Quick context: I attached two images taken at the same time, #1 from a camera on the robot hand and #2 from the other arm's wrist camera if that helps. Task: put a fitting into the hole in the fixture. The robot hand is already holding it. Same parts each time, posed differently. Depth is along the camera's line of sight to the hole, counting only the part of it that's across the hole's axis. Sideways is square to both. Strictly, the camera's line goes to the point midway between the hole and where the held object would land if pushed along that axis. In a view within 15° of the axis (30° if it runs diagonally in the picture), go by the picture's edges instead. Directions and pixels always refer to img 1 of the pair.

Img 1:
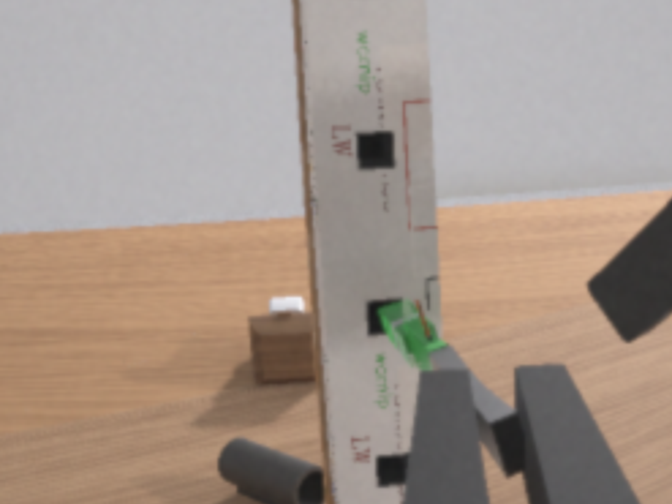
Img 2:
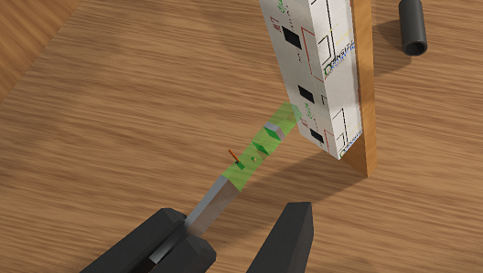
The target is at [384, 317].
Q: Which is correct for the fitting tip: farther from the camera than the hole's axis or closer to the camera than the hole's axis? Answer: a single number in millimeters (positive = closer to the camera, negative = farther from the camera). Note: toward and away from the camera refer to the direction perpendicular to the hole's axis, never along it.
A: 1.0

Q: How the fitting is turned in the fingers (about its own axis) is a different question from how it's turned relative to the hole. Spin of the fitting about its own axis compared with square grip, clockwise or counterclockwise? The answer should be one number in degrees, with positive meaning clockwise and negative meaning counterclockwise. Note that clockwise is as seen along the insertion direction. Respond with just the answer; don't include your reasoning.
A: -15.0

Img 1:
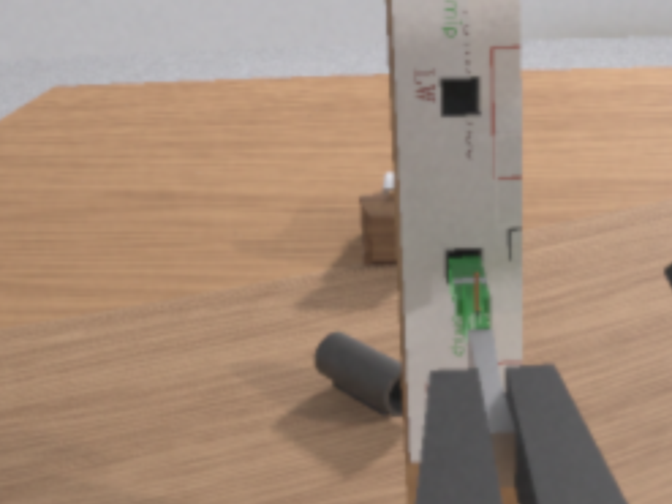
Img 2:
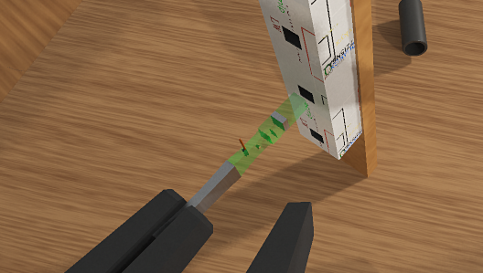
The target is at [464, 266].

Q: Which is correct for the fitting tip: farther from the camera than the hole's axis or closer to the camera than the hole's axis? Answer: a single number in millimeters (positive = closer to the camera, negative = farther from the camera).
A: 0.0

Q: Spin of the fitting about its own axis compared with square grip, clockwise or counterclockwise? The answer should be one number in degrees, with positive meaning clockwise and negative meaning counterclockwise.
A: 0.0

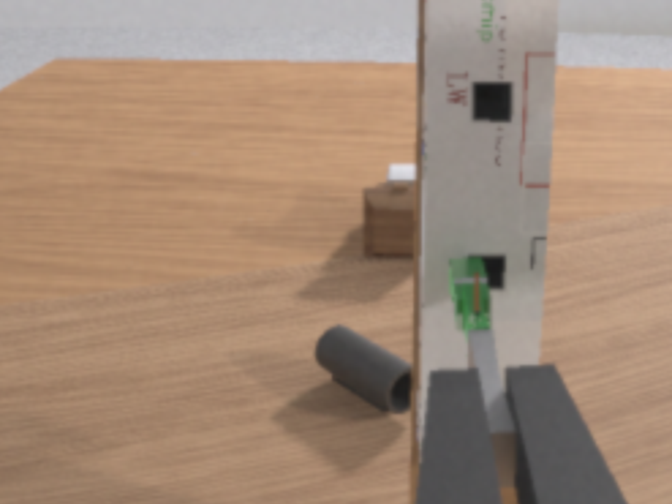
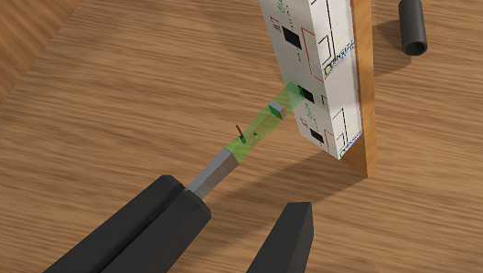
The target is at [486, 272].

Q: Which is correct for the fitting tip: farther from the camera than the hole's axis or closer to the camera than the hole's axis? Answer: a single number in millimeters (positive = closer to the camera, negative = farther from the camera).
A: 0.8

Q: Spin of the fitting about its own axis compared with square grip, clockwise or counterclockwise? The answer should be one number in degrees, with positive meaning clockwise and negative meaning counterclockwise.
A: 0.0

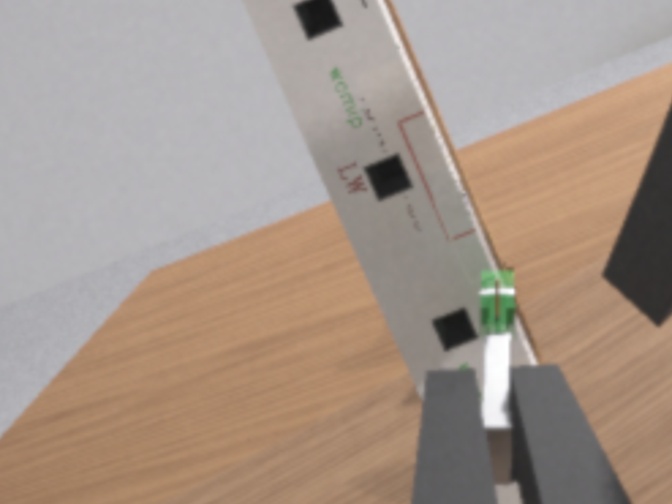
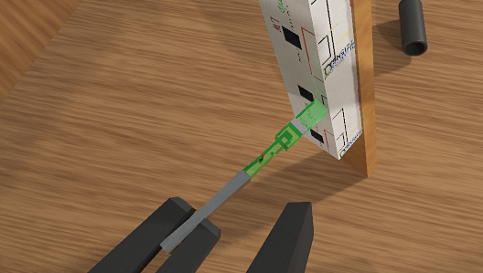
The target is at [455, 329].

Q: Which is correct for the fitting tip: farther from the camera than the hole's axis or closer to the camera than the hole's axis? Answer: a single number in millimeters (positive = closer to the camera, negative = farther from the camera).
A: 7.7

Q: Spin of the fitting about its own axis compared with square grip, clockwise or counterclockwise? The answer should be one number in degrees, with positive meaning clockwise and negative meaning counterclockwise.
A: 0.0
